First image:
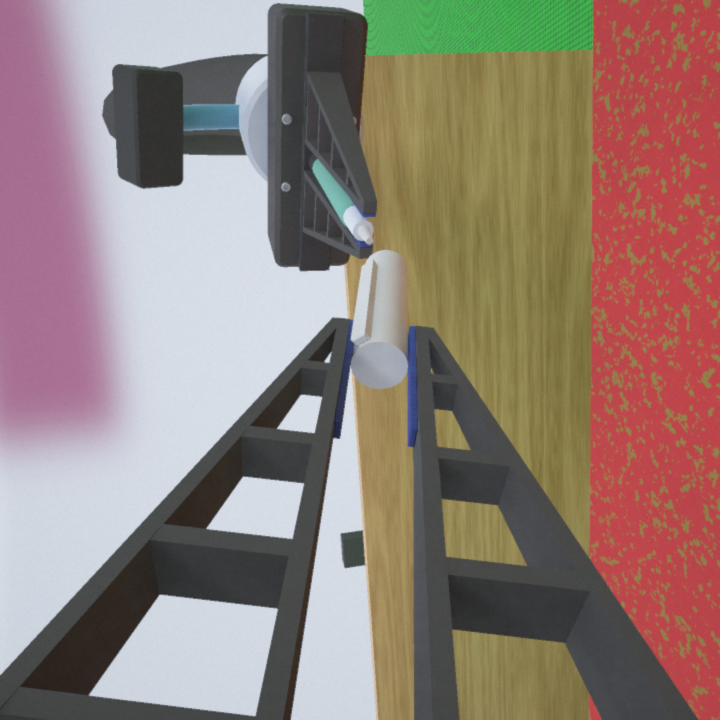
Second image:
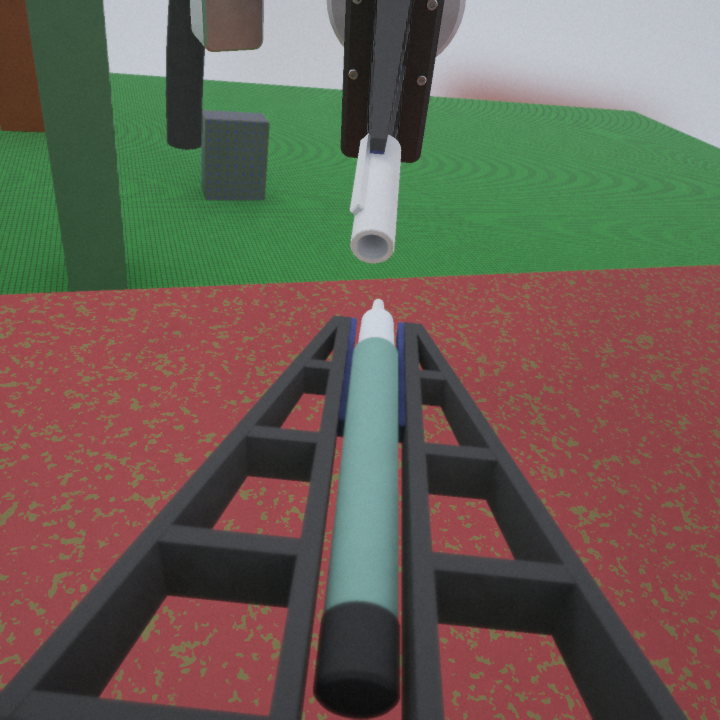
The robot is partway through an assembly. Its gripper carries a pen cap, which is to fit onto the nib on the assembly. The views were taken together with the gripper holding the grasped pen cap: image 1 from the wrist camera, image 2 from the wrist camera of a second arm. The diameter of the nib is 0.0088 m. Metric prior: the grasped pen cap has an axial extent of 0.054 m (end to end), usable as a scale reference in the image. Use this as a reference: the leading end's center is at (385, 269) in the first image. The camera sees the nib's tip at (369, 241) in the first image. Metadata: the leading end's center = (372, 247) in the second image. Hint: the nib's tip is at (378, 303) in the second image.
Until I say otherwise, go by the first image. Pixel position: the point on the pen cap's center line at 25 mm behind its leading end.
(383, 307)

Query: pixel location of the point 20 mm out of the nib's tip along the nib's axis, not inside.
(384, 264)

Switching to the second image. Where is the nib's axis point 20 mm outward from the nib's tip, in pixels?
(380, 271)

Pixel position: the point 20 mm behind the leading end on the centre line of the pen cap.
(376, 207)

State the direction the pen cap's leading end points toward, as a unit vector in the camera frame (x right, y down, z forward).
[-0.10, 0.76, -0.64]

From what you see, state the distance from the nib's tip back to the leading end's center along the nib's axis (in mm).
30.4

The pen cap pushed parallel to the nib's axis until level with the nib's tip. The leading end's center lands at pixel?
(368, 293)

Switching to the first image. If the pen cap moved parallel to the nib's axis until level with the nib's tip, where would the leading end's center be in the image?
(362, 233)

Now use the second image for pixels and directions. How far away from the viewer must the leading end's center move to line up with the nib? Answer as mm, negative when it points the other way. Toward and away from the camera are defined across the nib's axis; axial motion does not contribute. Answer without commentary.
2.8

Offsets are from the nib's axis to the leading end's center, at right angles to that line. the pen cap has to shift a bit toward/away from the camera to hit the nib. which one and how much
away, 2.8 mm

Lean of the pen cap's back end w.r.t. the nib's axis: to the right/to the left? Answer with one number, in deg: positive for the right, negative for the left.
1

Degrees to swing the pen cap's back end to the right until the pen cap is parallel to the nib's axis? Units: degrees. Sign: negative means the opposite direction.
-1

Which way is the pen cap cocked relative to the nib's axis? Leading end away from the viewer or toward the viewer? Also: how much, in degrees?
17° away

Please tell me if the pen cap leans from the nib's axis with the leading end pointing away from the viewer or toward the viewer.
Away

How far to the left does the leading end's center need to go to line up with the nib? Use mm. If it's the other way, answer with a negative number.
-2.9
